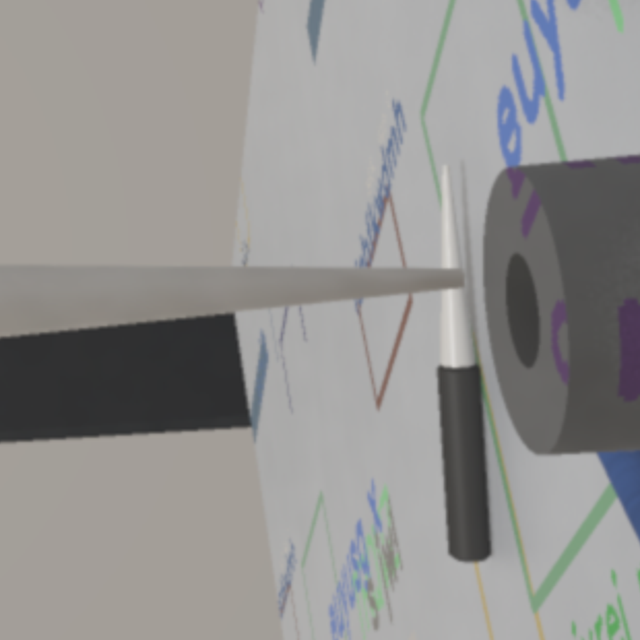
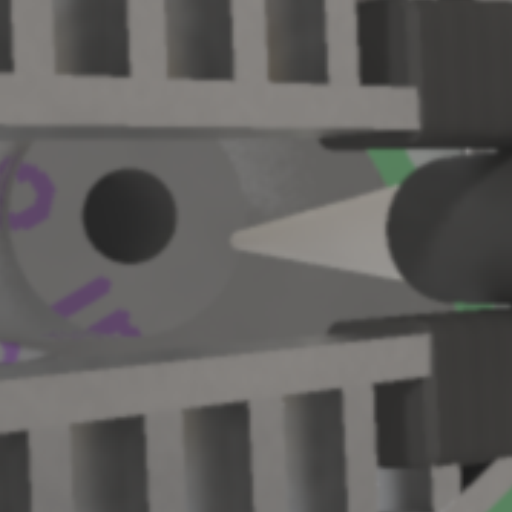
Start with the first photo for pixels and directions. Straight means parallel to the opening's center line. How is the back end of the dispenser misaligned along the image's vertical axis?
Tilted up
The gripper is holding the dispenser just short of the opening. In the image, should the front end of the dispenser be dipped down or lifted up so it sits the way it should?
up
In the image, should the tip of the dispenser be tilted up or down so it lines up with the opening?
up
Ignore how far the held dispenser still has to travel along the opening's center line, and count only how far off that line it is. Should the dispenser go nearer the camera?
Yes
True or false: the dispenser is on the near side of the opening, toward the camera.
False
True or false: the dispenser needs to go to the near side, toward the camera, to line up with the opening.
True
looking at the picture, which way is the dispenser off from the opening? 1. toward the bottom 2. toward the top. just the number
2
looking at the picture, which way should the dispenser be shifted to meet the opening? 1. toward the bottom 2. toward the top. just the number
1
